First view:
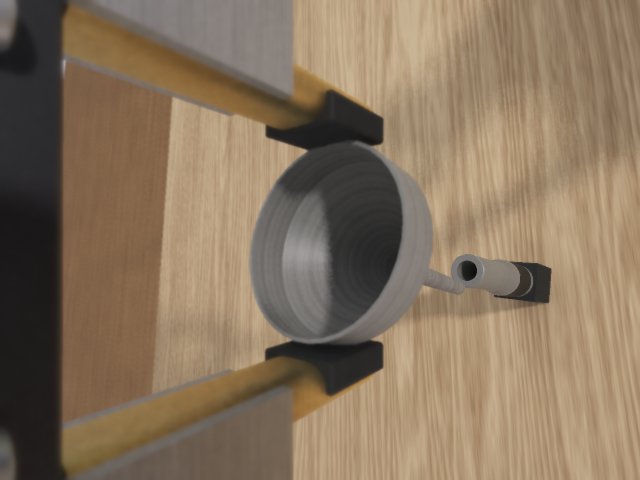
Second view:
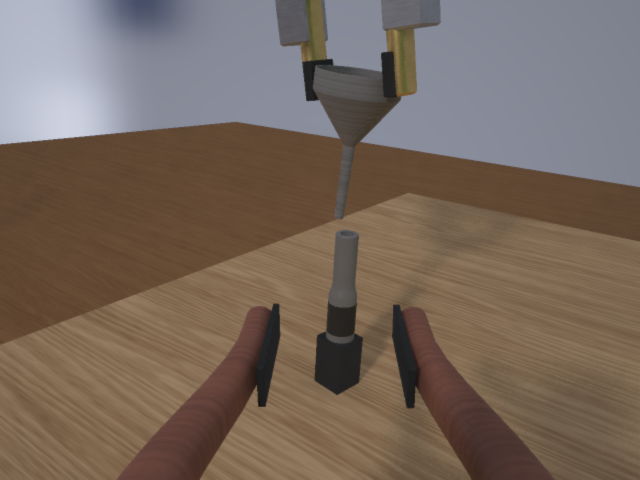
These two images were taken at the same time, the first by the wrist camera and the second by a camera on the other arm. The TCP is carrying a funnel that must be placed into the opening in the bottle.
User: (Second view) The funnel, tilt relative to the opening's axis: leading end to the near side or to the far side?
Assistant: Far side
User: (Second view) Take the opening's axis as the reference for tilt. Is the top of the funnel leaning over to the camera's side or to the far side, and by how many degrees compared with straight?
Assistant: To the camera's side, 3.5 degrees.
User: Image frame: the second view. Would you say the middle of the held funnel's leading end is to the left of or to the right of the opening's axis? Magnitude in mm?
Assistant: 5.0 mm left
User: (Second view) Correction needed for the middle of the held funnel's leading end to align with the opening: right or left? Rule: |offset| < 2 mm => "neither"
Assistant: Right
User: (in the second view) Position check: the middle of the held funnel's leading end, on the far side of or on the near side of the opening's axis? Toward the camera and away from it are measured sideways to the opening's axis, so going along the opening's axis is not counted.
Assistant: Far side
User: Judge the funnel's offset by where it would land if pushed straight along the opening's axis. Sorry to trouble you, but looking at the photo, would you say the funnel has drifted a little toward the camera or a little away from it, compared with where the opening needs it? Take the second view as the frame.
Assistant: away
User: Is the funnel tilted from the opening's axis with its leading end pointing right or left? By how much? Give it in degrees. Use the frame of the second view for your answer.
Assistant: 4.2° left
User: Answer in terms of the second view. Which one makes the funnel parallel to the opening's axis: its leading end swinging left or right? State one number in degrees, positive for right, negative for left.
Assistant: 4.2
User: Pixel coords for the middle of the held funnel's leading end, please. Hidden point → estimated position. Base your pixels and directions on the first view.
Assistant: (457, 287)
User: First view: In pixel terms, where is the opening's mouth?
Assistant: (466, 270)
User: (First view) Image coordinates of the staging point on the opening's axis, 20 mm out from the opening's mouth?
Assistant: (443, 265)
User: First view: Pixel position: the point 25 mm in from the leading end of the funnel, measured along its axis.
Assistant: (424, 276)
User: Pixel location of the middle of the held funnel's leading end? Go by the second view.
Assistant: (338, 217)
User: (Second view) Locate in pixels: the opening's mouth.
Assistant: (347, 233)
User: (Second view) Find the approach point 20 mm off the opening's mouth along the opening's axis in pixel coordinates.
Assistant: (350, 196)
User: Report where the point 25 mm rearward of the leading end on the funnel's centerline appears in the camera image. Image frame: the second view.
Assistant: (345, 172)
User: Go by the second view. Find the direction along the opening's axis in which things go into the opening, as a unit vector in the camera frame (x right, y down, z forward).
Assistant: [-0.05, 0.95, 0.32]
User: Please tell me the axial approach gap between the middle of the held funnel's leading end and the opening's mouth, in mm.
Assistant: 7.0
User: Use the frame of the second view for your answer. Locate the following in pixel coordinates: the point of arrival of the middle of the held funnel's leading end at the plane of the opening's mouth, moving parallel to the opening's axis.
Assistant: (338, 230)
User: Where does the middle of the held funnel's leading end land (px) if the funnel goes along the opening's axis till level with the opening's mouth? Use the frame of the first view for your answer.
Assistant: (465, 288)
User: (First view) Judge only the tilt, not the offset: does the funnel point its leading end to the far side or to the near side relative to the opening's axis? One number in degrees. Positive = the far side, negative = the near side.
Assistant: -0.6
